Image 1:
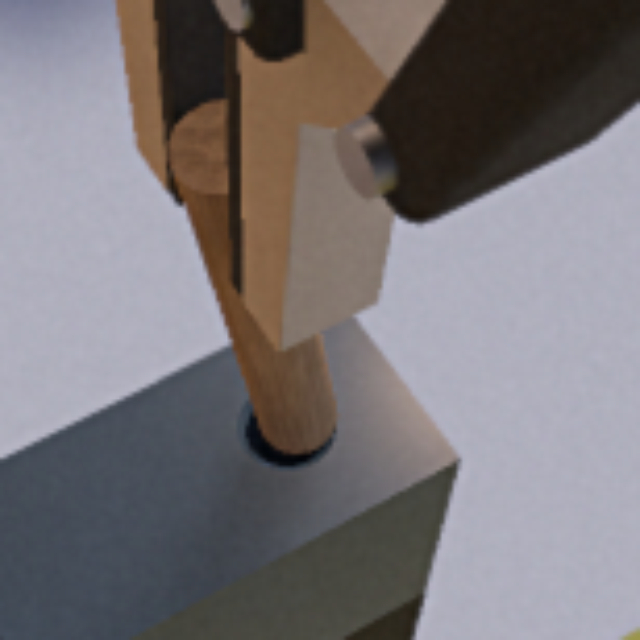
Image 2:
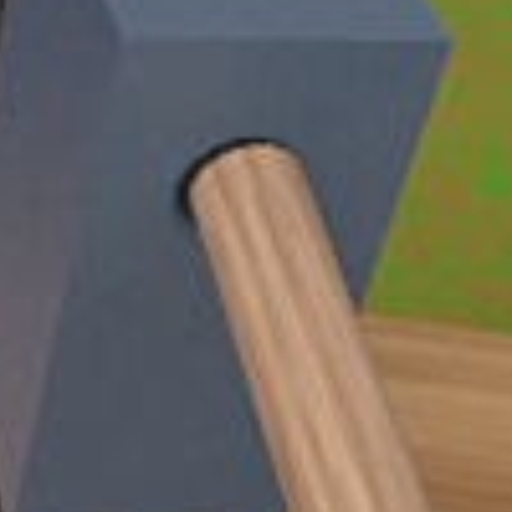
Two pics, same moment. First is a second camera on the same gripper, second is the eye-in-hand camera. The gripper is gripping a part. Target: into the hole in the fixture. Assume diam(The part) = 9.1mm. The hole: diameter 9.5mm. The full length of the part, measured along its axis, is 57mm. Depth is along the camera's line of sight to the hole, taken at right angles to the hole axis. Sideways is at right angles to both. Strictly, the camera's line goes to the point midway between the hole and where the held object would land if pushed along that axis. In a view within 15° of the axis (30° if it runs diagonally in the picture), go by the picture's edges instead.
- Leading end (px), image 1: [298, 416]
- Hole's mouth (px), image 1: [286, 426]
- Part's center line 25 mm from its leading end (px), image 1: [271, 320]
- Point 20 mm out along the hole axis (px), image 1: [291, 334]
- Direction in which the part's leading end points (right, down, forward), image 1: [0.13, 0.36, 0.92]
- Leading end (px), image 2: [246, 186]
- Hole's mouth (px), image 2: [238, 195]
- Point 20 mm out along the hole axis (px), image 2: [305, 334]
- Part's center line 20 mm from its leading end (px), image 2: [305, 359]
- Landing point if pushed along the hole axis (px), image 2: [243, 180]
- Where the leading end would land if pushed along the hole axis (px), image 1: [298, 420]
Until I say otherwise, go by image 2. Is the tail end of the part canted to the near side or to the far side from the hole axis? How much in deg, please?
9.0° to the far side
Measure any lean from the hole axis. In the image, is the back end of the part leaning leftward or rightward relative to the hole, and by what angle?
Leftward, 4.7°
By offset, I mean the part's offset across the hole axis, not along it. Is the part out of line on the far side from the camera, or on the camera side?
On the camera side, 1 mm.
